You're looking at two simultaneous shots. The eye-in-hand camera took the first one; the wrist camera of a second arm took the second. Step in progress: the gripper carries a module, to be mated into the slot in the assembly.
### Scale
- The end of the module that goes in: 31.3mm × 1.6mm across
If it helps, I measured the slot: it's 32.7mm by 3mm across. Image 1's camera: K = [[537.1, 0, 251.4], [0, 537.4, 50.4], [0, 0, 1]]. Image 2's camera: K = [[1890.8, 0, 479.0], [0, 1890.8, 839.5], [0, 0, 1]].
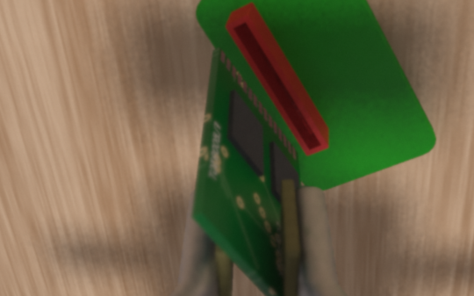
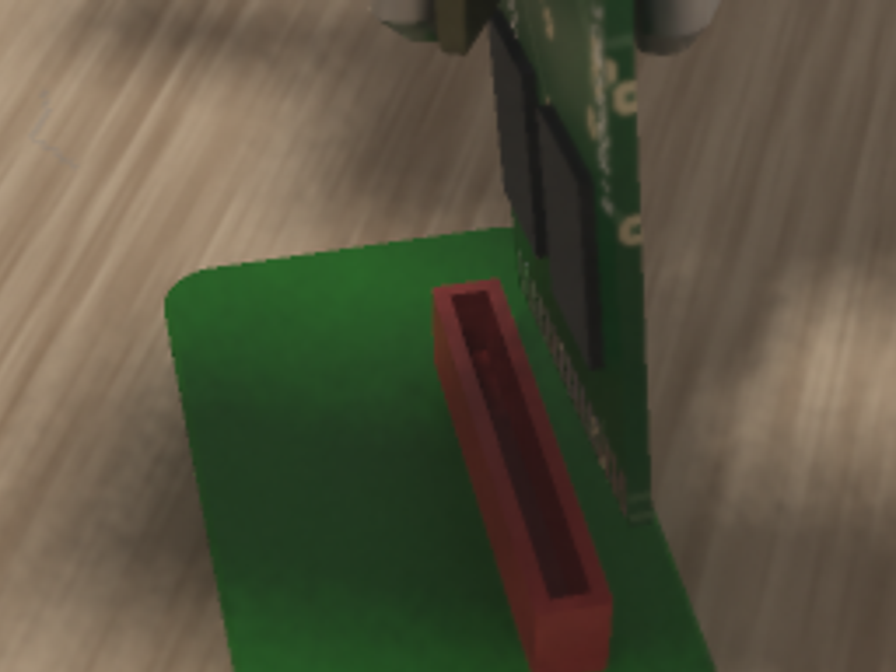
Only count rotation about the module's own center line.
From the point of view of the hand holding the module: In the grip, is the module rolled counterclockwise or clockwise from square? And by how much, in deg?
30.7 deg counterclockwise

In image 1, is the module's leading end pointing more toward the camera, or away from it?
away

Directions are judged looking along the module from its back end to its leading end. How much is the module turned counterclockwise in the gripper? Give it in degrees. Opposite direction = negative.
30.7
